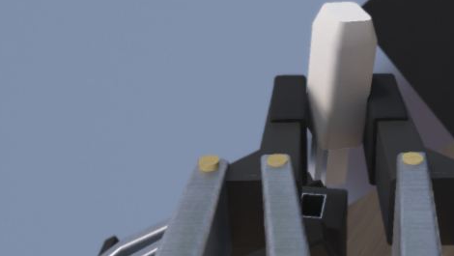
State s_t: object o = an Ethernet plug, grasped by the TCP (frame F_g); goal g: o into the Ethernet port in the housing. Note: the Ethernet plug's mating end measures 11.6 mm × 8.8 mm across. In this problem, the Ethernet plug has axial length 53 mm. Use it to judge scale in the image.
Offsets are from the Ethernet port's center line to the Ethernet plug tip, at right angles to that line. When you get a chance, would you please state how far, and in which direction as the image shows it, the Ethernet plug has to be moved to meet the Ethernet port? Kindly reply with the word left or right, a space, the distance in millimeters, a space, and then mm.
left 5.2 mm
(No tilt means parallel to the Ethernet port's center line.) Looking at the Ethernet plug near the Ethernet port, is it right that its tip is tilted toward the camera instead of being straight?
No
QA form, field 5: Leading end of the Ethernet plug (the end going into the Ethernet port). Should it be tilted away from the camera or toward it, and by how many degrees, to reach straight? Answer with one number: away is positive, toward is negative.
-4.3°
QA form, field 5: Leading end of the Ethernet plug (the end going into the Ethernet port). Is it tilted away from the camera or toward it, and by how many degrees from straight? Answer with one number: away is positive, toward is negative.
4.3°
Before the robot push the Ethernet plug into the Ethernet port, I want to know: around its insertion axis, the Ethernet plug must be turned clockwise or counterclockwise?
Clockwise
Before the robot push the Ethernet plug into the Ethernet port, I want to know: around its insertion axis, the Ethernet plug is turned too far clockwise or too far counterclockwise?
Too far counterclockwise
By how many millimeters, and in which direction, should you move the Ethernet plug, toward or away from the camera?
0.8 mm away from the camera
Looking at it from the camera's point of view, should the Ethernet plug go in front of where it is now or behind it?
behind
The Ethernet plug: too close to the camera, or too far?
Too close
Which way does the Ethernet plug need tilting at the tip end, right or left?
Right
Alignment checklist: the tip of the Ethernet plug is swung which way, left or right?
left
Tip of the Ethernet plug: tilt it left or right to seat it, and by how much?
Right by 5.2°
